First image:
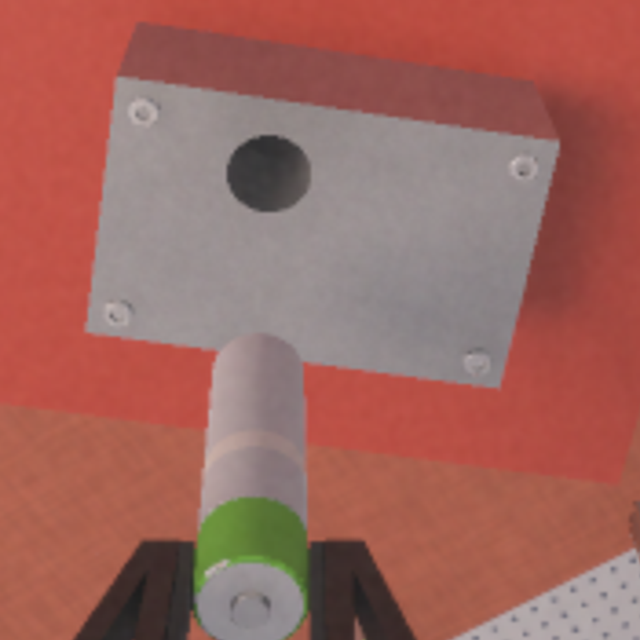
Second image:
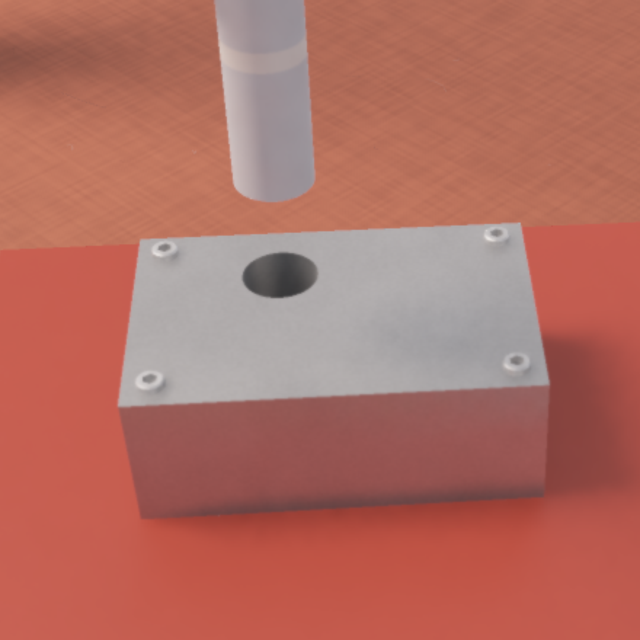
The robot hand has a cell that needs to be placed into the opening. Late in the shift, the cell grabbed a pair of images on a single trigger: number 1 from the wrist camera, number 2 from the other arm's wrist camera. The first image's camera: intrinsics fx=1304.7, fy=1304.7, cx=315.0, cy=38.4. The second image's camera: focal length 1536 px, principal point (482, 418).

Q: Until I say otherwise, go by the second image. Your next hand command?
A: Move the cell 1 mm left and 18 mm to the far side. Then slide it straight in.
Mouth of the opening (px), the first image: (269, 174)
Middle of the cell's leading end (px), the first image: (258, 371)
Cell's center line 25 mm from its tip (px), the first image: (255, 473)
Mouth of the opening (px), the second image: (280, 274)
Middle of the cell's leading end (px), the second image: (274, 181)
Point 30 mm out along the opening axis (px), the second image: (267, 145)
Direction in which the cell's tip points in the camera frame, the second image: [-0.02, 0.75, 0.66]
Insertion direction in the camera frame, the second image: [-0.01, 0.74, 0.67]
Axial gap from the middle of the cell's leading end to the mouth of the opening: 34 mm
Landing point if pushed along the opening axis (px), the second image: (289, 330)
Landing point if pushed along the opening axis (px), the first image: (264, 263)
